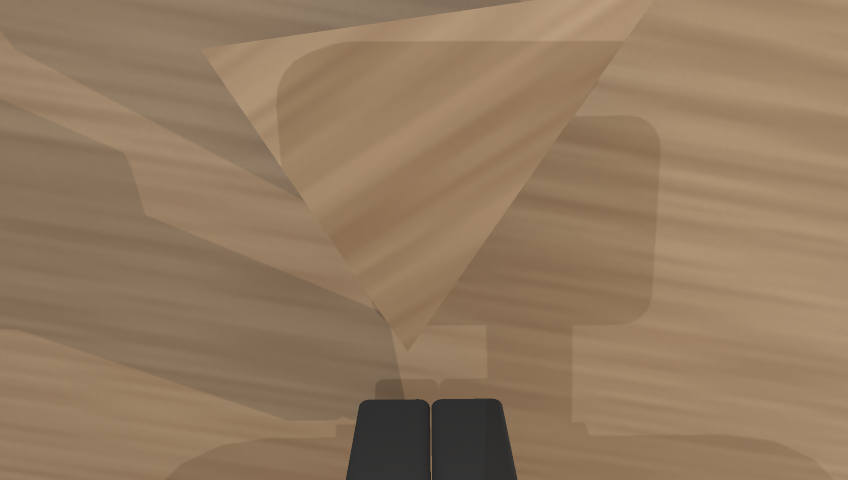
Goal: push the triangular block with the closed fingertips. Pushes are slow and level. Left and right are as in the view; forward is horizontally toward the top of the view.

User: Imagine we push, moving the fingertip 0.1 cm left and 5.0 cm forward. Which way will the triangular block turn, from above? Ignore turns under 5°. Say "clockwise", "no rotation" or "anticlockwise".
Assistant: clockwise
